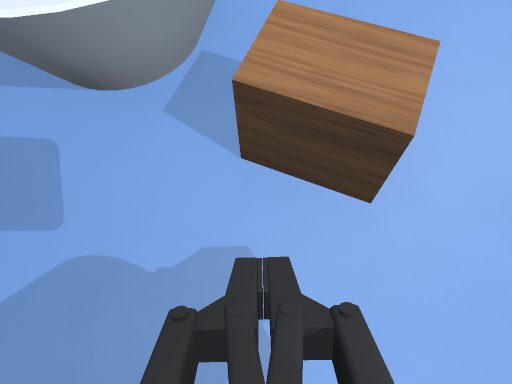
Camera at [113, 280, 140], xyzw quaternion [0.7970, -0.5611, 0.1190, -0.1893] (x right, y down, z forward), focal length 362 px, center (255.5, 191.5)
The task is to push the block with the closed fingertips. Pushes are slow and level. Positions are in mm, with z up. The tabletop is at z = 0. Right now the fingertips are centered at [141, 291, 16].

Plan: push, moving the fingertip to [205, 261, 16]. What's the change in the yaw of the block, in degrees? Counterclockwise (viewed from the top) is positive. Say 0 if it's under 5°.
33
